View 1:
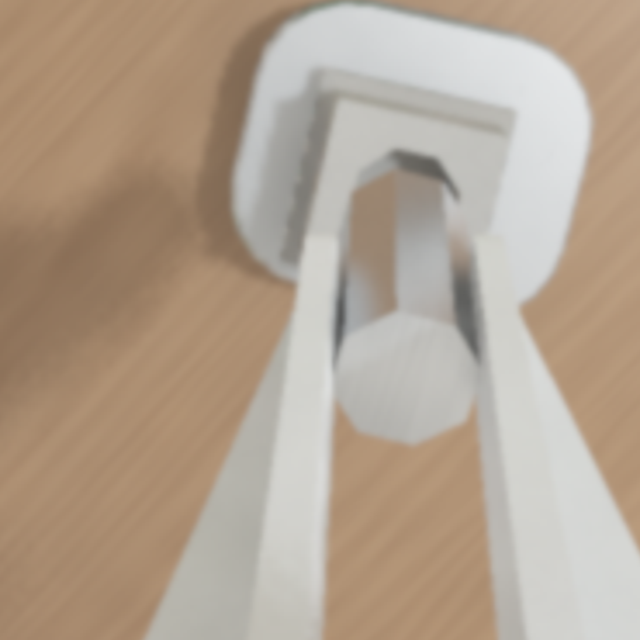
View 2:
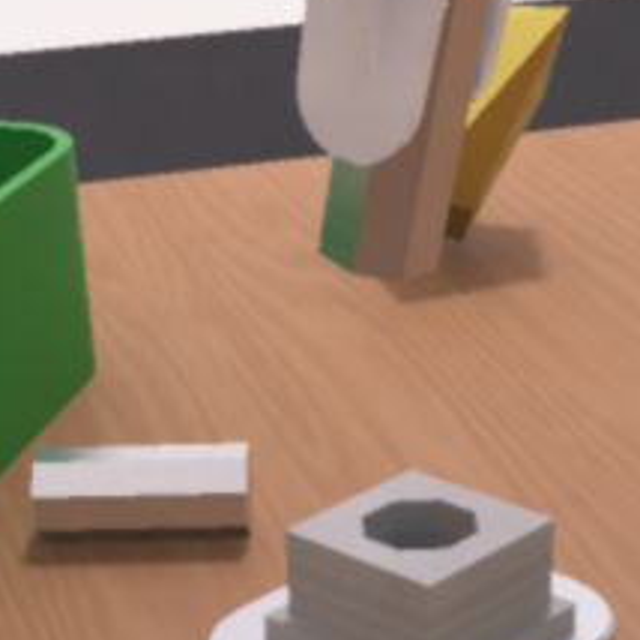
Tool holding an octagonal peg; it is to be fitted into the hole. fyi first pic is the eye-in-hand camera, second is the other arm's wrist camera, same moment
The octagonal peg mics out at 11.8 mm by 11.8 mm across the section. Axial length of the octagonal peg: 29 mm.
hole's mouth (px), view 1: (404, 203)
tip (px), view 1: (402, 227)
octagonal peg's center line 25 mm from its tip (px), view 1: (405, 355)
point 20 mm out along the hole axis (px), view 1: (417, 239)
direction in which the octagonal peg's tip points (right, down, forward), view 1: [0.00, -0.38, 0.93]
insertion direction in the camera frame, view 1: [-0.06, -0.15, 0.99]
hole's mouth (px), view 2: (419, 524)
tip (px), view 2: (377, 249)
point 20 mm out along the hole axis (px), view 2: (419, 344)
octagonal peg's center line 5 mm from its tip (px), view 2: (386, 202)
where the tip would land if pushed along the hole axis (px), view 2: (381, 526)
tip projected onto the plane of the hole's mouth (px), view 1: (385, 174)
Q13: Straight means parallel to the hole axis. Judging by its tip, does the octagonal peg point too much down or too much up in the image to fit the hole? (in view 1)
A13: up
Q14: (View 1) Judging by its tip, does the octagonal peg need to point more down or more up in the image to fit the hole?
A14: down
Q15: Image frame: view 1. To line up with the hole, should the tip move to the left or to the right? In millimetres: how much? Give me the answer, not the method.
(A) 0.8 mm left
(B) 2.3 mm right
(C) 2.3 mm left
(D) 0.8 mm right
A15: B
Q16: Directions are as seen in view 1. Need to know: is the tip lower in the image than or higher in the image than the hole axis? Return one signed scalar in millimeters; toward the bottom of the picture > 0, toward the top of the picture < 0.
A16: -3.4
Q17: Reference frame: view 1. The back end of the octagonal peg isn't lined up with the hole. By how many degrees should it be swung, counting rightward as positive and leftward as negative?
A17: +3°
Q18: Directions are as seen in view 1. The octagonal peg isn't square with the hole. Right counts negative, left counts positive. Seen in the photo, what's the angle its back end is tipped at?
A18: 3°
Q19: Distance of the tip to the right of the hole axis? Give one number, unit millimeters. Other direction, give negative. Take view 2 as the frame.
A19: -4.1
